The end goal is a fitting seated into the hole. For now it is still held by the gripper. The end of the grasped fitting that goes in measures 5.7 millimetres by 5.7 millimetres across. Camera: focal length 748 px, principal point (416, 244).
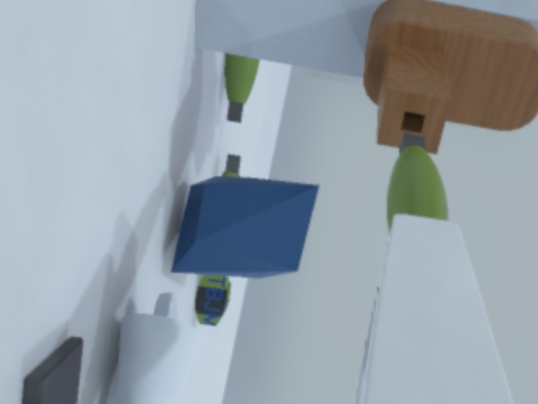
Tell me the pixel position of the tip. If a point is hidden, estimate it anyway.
(411, 143)
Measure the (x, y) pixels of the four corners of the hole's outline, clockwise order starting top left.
(404, 111), (425, 115), (421, 133), (400, 129)
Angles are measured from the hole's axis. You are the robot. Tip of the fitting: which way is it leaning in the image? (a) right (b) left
b
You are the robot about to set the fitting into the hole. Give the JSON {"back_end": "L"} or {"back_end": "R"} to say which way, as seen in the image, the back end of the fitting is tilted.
{"back_end": "R"}
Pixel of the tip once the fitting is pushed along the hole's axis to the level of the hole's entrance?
(411, 129)
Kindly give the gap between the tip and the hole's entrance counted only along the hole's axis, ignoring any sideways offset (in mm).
7 mm
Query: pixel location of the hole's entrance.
(413, 122)
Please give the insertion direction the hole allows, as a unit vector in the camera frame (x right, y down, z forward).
[-0.02, -0.62, 0.78]
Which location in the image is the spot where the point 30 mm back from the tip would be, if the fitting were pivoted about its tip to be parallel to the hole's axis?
(413, 206)
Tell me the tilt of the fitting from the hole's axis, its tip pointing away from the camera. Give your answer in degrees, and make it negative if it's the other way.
0
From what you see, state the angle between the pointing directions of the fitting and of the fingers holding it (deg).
1 degree
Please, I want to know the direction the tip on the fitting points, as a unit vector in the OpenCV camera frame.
[-0.05, -0.61, 0.79]
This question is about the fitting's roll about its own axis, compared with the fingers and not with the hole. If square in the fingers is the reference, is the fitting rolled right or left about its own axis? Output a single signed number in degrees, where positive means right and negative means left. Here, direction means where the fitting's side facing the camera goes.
5
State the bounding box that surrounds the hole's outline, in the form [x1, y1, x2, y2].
[400, 111, 425, 133]
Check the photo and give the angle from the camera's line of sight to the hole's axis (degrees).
29 degrees
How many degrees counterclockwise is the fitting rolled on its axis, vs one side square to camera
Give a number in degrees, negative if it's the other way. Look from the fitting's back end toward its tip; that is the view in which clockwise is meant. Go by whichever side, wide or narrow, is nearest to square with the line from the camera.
-20
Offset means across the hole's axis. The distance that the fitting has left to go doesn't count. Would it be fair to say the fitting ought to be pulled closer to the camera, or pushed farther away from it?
pulled
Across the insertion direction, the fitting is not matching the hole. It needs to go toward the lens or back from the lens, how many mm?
Toward the lens, 2 mm.
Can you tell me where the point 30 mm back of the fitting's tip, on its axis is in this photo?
(416, 205)
